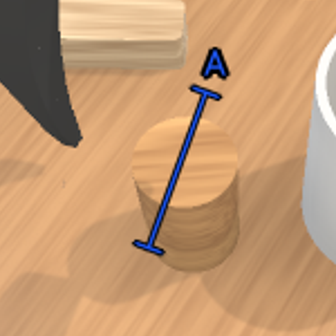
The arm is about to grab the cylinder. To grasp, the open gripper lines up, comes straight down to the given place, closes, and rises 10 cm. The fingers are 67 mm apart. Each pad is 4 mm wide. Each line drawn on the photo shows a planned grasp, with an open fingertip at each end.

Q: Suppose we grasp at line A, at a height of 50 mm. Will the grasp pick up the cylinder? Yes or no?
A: Yes
